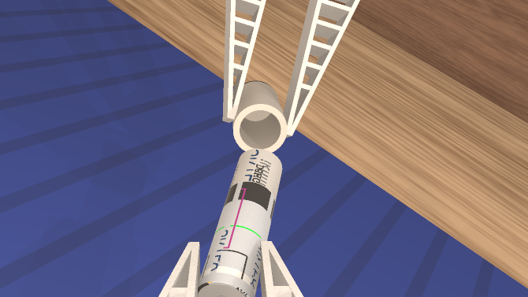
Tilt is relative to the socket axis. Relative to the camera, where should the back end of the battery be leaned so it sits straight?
Toward the camera
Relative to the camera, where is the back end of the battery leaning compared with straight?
Away from the camera
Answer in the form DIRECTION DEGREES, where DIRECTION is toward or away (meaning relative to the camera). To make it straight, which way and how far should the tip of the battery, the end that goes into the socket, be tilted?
away 16
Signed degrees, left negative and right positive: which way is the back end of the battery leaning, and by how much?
-16°
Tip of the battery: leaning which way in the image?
Right
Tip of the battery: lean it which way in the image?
Left
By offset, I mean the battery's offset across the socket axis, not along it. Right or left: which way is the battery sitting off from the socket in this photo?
left
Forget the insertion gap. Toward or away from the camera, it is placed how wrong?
Too far away from the camera
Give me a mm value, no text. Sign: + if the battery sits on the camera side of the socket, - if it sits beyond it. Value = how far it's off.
-5.2
